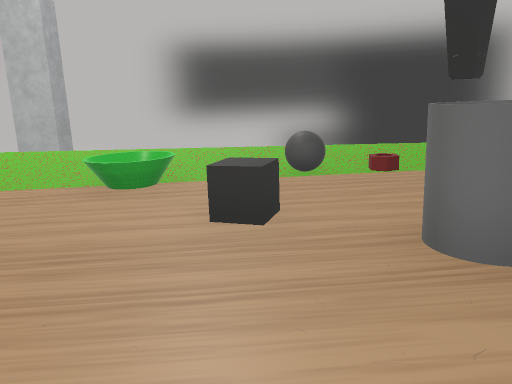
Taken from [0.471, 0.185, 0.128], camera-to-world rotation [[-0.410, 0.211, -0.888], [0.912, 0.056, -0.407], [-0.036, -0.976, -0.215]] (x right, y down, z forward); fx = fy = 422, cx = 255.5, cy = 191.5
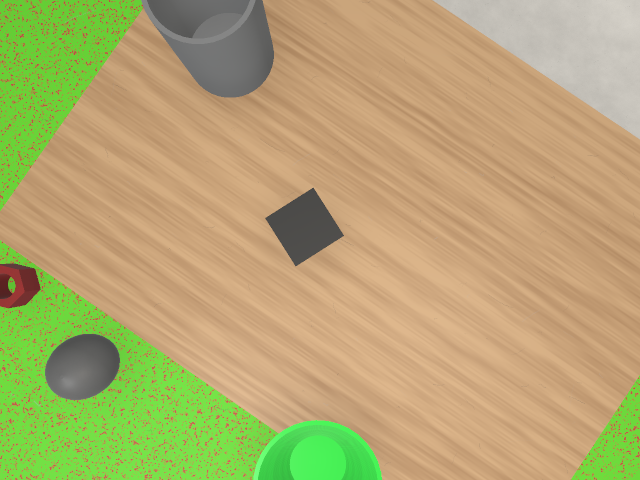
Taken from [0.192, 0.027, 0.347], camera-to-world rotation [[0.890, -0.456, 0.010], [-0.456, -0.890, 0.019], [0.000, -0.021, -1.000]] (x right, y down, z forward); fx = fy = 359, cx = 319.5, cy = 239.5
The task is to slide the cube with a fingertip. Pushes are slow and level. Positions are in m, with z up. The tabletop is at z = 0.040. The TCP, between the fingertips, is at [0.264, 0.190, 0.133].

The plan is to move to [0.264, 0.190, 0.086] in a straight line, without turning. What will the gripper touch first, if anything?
Nothing
